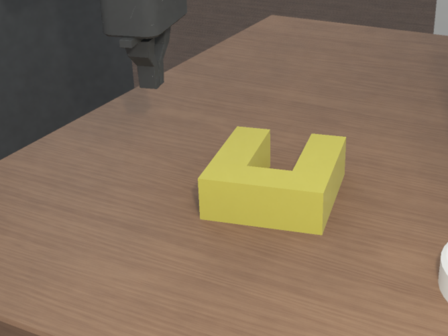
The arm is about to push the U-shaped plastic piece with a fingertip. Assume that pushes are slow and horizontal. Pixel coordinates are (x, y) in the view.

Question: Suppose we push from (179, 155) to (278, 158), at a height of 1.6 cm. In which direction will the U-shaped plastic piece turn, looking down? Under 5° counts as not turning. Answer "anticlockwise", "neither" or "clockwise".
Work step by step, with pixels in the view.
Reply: In the view, it goes mostly right.
The center of mass is at (274, 179).
The push's line passes above the center of mass.
Pushing right, above the center of mass, turns it clockwise.
Answer: clockwise
